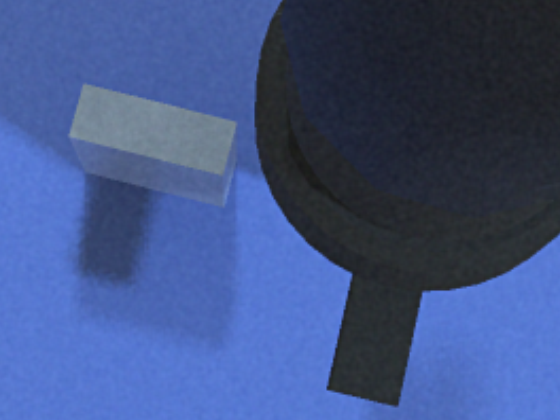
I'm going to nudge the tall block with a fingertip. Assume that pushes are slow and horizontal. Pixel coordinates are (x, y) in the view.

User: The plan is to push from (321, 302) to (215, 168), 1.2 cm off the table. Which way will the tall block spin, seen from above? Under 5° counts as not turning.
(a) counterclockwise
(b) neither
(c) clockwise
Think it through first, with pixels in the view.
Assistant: In the view, it goes mostly up.
The center of mass is at (157, 148). Projected to the push's height, it's at (159, 159).
The push's line passes right of the center of mass.
Pushing up, right of the center of mass, turns it counterclockwise.
Answer: a
